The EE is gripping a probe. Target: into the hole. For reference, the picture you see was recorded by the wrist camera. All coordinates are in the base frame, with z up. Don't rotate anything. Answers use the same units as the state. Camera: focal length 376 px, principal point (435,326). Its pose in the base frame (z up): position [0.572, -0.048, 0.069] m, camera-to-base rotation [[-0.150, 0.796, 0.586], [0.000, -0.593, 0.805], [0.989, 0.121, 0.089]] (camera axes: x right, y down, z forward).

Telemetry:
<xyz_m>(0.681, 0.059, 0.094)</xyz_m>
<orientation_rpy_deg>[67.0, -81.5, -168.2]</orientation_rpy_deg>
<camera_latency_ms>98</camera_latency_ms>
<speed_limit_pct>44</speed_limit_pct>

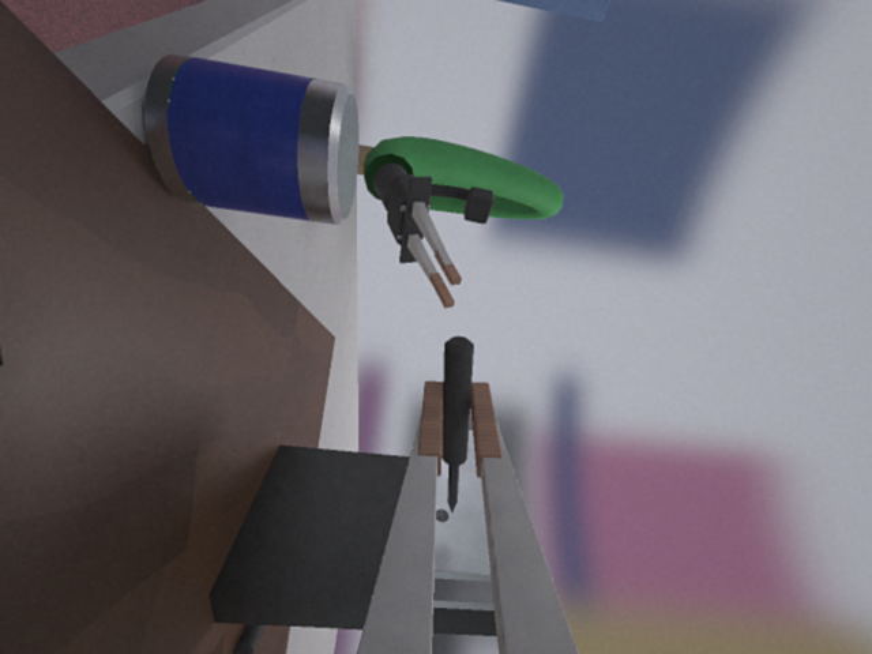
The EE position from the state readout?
(0.681, 0.059, 0.094)
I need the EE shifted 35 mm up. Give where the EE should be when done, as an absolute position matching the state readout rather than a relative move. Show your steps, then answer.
Now at (0.681, 0.059, 0.094)
Move by (0.000, 0.000, 0.035)
x: 0.681 + 0.000 = 0.681
y: 0.059 + 0.000 = 0.059
z: 0.094 + 0.035 = 0.129
=> (0.681, 0.059, 0.129)
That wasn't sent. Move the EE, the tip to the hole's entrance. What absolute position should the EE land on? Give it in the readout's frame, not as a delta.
(0.693, 0.063, 0.091)
